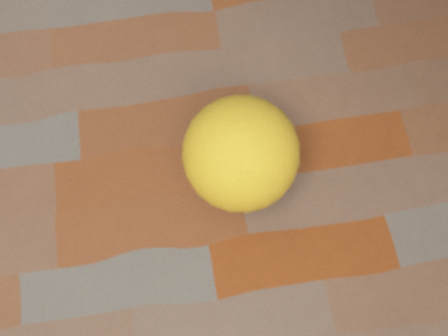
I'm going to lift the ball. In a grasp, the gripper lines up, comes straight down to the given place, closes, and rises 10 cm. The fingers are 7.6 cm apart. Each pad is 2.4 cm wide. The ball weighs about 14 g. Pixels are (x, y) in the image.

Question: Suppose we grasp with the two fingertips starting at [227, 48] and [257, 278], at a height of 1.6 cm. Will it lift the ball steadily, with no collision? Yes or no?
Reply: Yes
